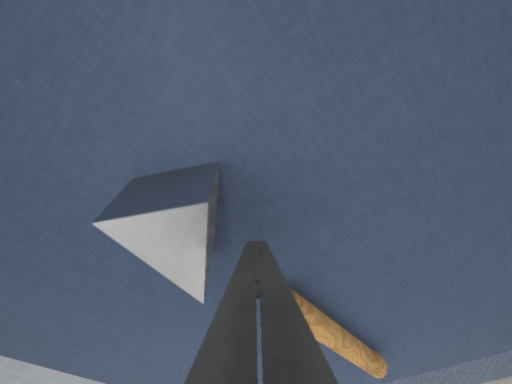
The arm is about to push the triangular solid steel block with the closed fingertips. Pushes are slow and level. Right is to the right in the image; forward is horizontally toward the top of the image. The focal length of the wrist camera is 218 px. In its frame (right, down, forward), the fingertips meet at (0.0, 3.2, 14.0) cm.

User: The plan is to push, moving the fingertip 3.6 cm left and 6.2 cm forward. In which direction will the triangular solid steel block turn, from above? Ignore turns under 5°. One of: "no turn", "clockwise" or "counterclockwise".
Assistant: counterclockwise
